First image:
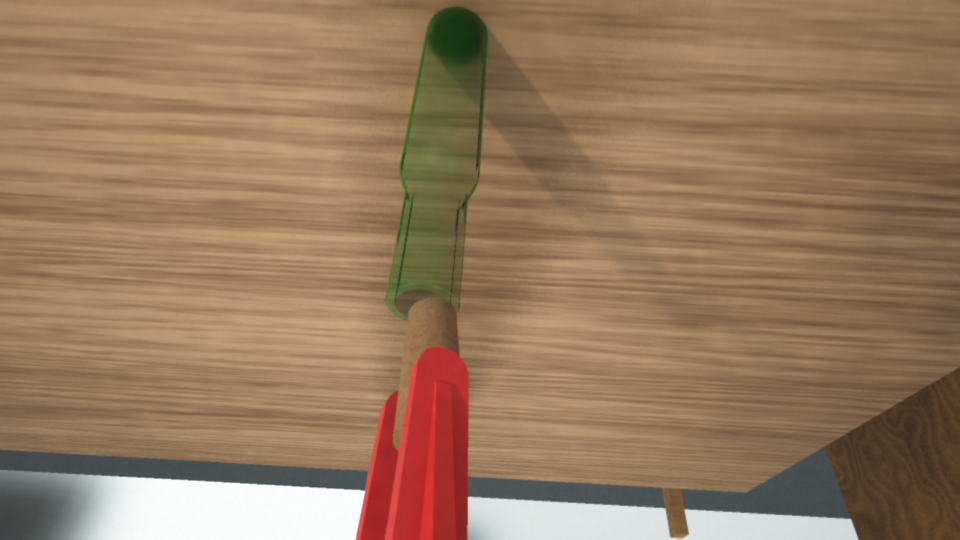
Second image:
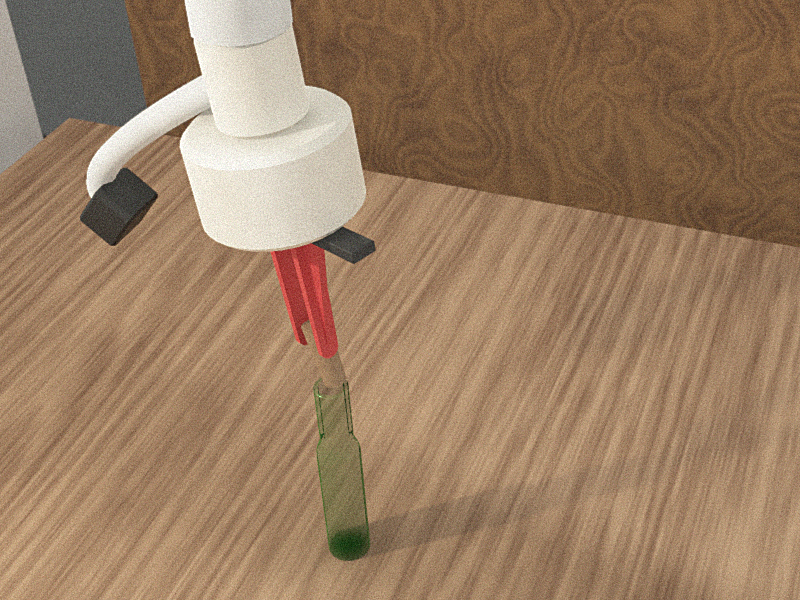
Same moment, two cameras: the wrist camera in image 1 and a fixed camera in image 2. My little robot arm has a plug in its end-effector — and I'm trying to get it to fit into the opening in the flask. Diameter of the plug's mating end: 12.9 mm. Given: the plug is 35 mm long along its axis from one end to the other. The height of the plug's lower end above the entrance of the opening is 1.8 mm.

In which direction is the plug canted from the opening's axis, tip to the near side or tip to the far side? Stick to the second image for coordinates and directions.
near side
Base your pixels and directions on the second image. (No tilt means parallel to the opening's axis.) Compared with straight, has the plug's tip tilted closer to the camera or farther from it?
Closer to the camera.
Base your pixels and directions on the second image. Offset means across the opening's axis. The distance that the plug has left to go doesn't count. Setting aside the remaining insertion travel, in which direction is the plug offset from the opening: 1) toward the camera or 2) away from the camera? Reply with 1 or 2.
2
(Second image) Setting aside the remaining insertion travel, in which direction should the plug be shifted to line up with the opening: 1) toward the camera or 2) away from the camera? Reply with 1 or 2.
1
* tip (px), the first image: (432, 316)
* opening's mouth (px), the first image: (422, 305)
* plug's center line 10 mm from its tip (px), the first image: (431, 345)
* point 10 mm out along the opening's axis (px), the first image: (417, 342)
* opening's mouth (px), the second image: (330, 386)
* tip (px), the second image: (335, 380)
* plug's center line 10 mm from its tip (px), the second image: (329, 364)
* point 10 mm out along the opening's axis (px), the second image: (329, 371)
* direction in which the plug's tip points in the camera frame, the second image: [0.28, 0.86, 0.43]
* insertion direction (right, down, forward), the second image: [0.05, 0.79, 0.62]
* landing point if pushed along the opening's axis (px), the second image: (335, 383)
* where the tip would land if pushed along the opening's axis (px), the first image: (433, 309)
